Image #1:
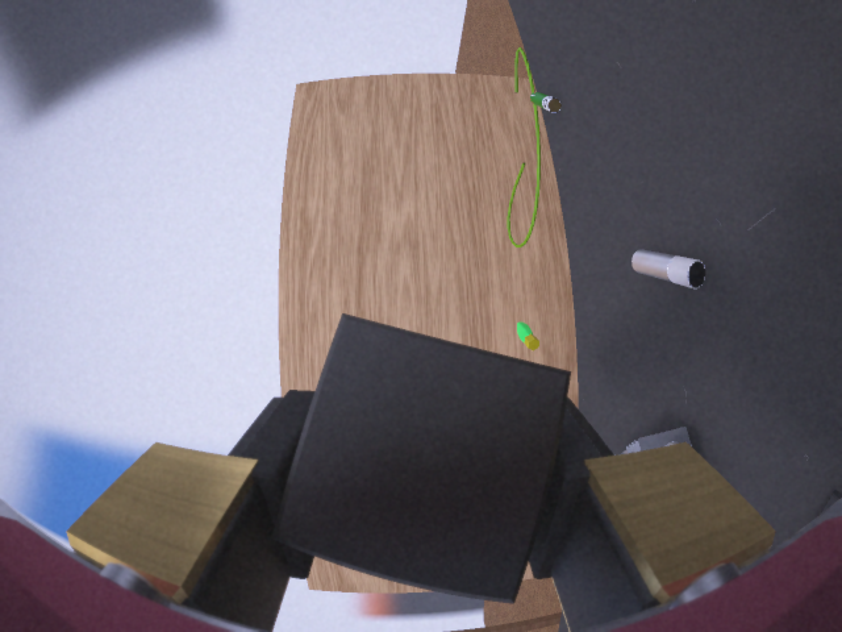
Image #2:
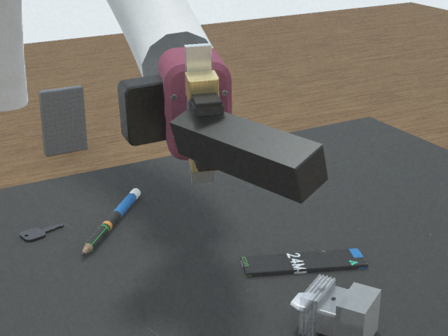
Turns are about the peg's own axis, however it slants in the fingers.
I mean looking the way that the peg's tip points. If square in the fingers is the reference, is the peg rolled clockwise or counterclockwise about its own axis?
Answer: clockwise

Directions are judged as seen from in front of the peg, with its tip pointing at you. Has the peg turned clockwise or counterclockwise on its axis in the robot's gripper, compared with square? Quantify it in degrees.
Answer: counterclockwise, 15°

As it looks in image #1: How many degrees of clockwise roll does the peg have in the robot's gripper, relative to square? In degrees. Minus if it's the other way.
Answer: 15

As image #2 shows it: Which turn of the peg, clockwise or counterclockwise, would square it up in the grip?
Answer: clockwise
